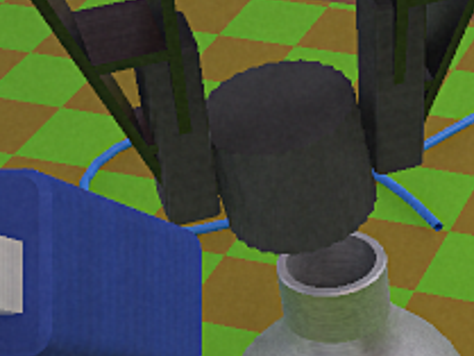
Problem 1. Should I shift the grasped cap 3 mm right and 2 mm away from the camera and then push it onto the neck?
No. Tilt the grasped cap's top 6° right and 3° away from the camera, pivoting on its leading end. Then make that move, and guide it straight on.
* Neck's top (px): (331, 260)
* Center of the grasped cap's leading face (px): (302, 205)
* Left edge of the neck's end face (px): (275, 266)
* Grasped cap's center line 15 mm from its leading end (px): (278, 116)
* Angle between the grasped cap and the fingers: 12°
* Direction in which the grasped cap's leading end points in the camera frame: [0.12, 0.66, 0.75]
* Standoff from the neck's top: 12 mm
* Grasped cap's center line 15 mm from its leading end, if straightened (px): (289, 111)
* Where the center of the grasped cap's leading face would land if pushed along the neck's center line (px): (311, 271)
